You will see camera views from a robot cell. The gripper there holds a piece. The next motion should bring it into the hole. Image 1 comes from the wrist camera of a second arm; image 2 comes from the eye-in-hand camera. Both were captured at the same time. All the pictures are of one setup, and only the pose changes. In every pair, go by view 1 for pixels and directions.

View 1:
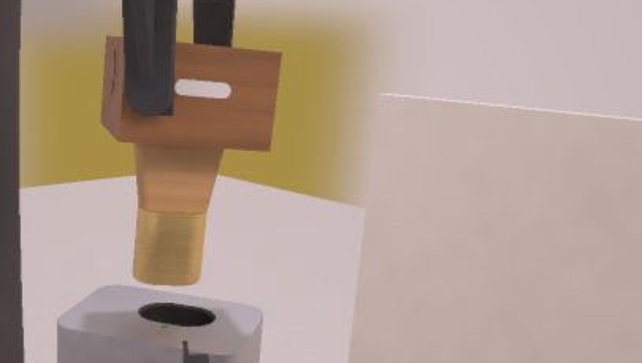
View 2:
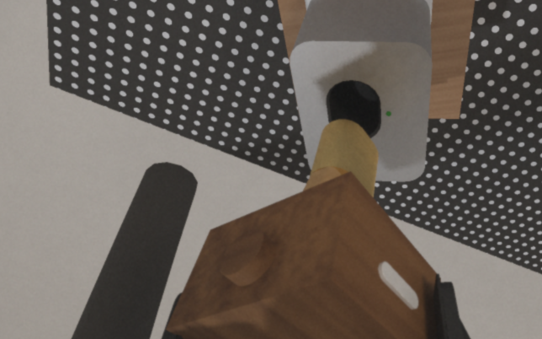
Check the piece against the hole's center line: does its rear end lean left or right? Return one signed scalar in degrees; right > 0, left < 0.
2
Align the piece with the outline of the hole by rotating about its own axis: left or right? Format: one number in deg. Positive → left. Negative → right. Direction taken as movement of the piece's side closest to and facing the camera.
30
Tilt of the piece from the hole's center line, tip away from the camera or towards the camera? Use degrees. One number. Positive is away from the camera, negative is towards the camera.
-1

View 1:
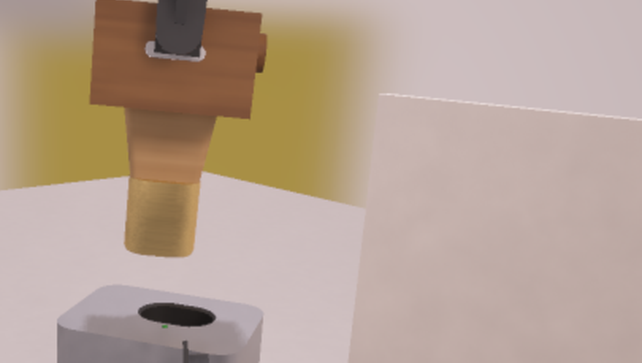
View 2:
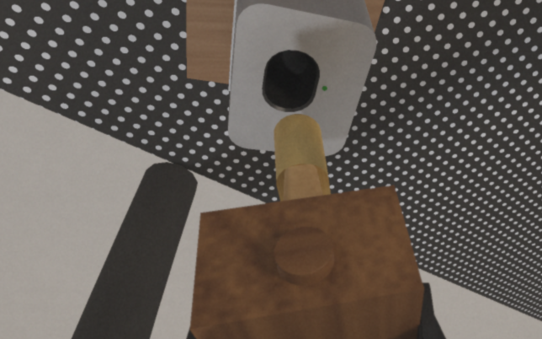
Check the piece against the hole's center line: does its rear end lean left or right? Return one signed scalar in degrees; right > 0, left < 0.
2
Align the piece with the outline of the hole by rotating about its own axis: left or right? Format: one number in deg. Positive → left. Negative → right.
17
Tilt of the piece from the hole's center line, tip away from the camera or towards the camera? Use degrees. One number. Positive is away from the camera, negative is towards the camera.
1

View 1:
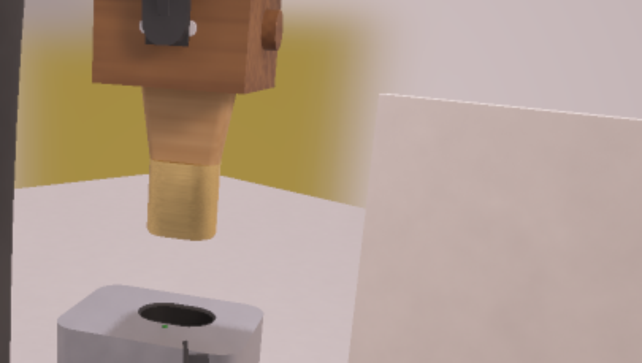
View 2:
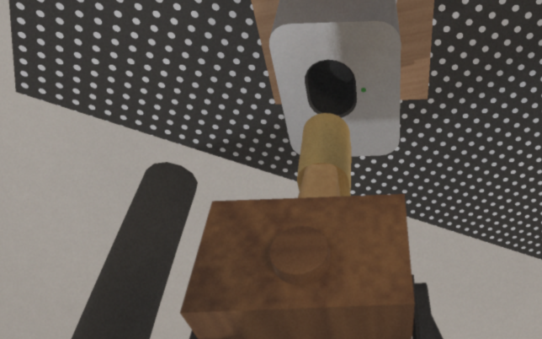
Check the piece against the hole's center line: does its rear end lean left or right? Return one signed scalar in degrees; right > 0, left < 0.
0
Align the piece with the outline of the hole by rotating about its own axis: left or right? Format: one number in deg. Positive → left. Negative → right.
0
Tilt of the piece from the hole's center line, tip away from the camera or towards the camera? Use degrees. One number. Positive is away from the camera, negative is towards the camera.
0

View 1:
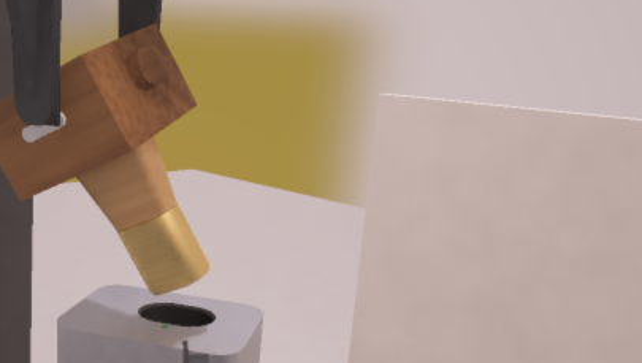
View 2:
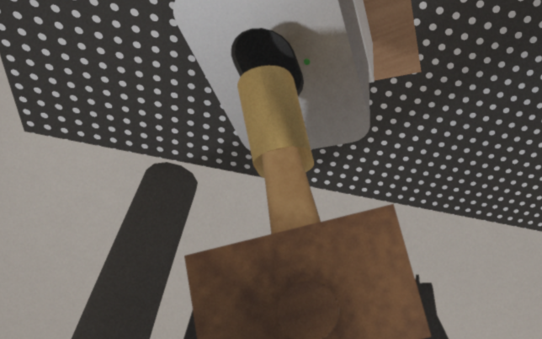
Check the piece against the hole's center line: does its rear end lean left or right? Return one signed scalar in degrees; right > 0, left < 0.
-30
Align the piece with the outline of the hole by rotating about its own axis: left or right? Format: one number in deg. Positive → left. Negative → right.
-10
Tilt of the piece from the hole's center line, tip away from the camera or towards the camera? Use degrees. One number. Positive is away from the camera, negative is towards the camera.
0

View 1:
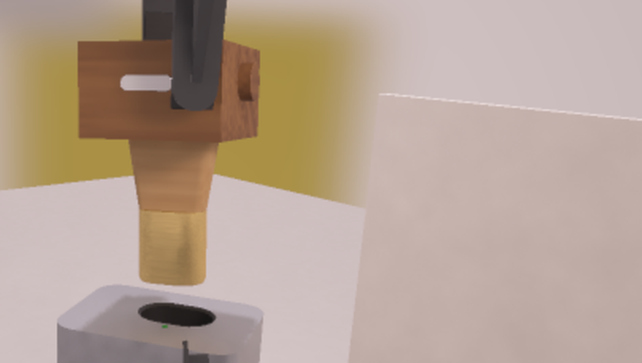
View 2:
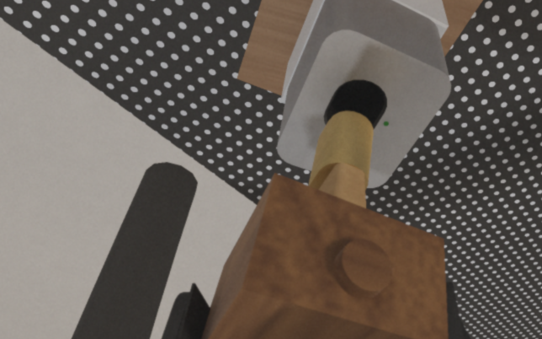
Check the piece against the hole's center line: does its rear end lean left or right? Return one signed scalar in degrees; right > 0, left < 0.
-2
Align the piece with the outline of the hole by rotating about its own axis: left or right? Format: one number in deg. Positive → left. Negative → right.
-2
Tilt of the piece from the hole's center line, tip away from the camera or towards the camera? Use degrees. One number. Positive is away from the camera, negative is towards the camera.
-5

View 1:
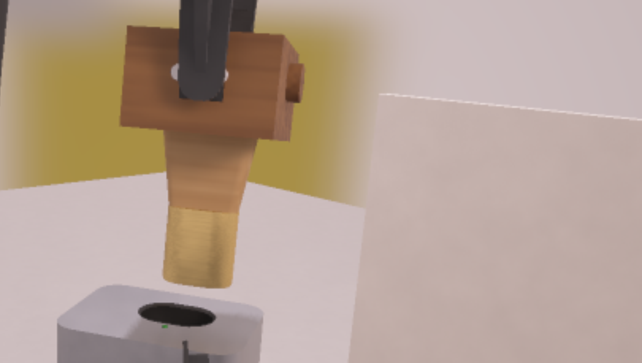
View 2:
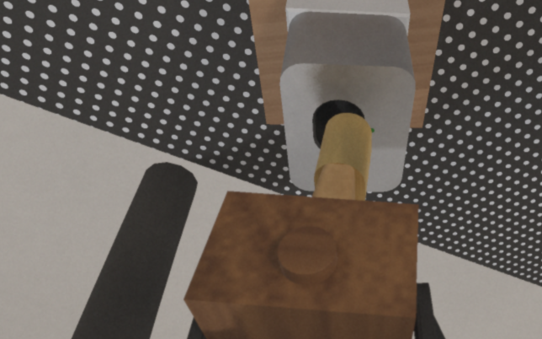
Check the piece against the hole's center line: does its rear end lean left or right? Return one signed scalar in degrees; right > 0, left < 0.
2
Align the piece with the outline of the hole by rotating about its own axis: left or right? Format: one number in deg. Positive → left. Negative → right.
3
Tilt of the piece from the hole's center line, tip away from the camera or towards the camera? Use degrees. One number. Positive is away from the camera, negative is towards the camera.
-7
